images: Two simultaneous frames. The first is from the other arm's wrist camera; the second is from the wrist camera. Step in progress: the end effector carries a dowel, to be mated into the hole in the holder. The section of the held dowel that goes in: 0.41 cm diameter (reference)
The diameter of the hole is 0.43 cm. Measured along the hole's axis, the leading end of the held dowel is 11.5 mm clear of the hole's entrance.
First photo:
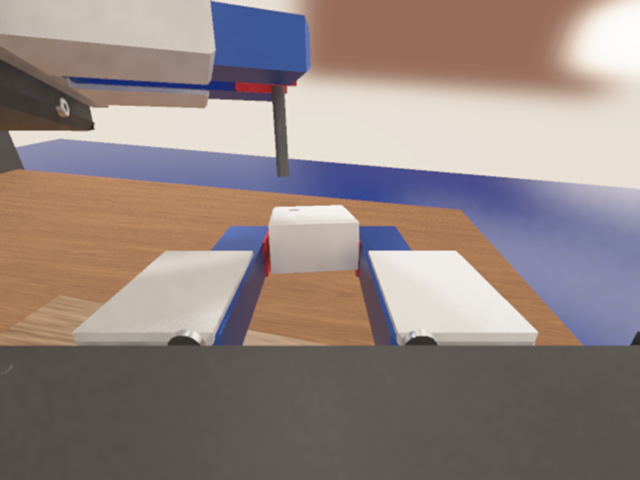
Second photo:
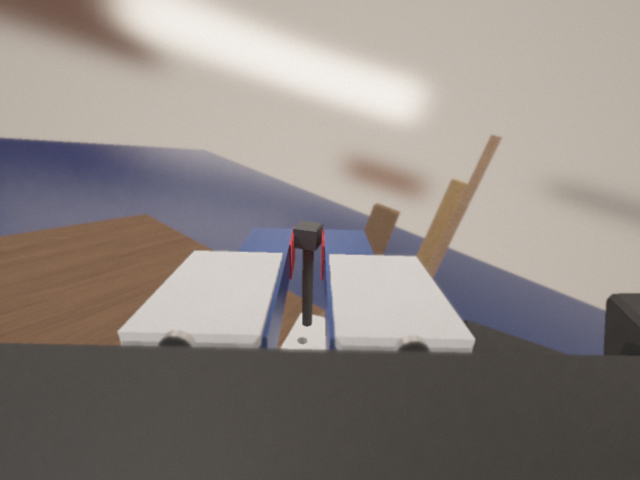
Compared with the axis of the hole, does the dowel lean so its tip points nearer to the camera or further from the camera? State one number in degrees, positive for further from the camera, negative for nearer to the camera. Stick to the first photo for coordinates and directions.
-1.2

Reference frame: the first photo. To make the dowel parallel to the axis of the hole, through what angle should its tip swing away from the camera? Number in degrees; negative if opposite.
1.2

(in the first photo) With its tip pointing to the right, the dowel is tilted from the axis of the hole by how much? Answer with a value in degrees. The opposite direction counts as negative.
0.9

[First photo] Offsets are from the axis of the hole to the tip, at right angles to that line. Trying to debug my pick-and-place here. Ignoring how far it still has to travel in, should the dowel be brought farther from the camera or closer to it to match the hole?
Farther

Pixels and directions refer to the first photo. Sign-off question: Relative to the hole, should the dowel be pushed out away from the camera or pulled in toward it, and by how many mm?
Out away from the camera, 2.5 mm
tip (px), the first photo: [283, 176]
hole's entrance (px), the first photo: [293, 209]
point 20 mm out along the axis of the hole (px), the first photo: [291, 149]
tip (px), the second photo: [307, 323]
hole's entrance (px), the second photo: [302, 340]
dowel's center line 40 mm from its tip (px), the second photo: [308, 226]
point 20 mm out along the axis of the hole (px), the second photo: [304, 299]
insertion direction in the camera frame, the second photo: [-0.05, 0.93, 0.37]
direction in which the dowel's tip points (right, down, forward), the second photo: [-0.03, 0.93, 0.38]
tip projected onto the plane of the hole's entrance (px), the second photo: [305, 346]
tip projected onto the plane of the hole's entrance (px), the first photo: [284, 211]
